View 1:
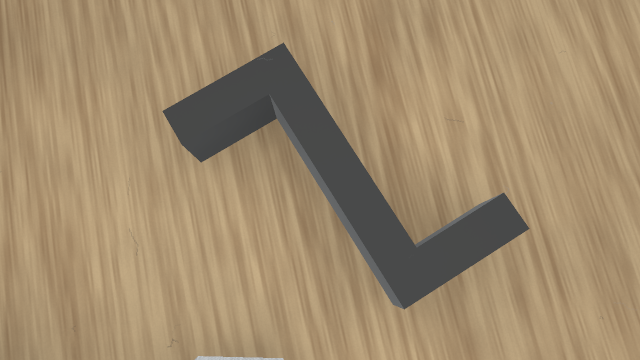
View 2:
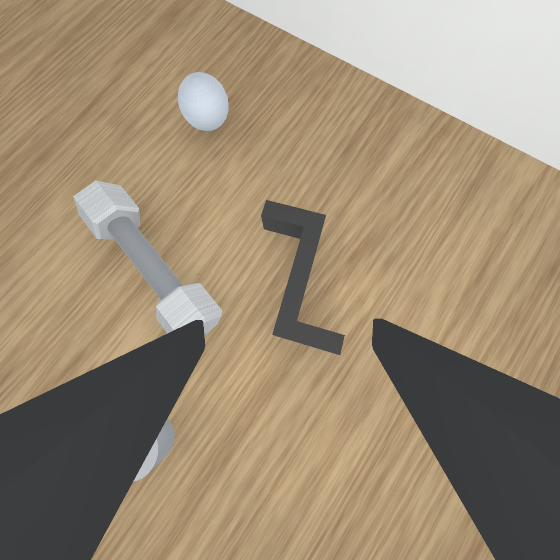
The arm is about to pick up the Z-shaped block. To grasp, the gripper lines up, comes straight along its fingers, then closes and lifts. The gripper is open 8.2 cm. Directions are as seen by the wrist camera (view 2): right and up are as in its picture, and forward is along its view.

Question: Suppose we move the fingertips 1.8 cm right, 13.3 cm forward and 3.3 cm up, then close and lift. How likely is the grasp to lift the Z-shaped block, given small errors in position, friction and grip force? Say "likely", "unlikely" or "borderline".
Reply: likely
